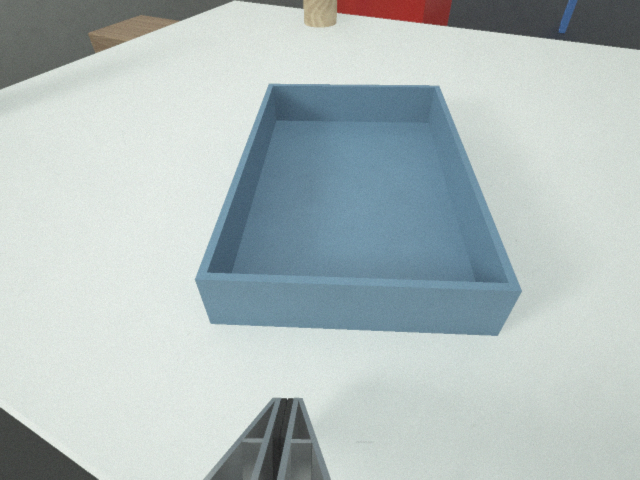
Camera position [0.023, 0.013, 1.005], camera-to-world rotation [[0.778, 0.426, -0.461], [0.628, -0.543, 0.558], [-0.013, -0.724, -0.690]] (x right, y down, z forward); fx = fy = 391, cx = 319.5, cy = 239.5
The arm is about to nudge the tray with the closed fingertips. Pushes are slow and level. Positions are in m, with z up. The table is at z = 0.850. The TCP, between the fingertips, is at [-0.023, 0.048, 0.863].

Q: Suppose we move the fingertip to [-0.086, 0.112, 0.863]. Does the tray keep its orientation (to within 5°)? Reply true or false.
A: false

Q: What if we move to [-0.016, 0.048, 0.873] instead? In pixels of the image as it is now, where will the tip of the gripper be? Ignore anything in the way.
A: [302, 422]
